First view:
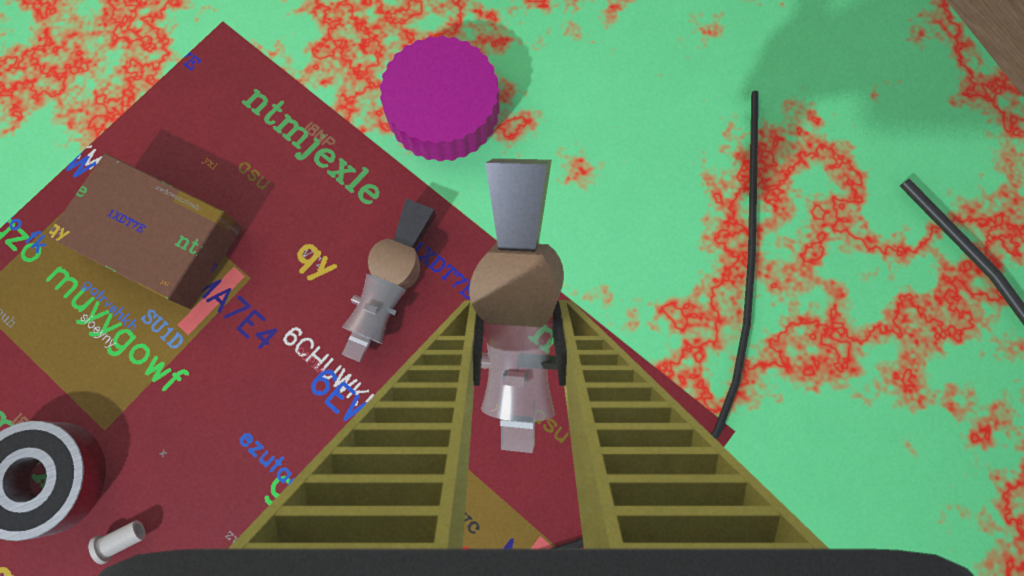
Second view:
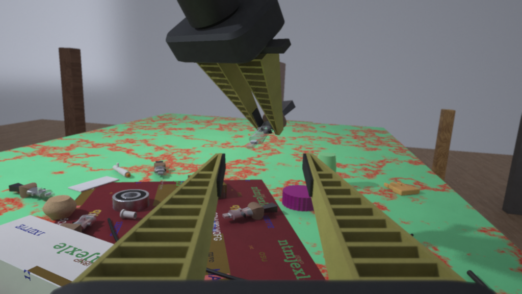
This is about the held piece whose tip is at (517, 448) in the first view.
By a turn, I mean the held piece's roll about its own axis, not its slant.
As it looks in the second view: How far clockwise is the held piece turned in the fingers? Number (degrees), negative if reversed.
-11
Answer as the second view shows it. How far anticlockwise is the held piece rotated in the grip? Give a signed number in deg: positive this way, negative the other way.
11
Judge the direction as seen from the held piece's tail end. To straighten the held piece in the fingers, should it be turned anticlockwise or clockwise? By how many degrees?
anticlockwise, 11 deg
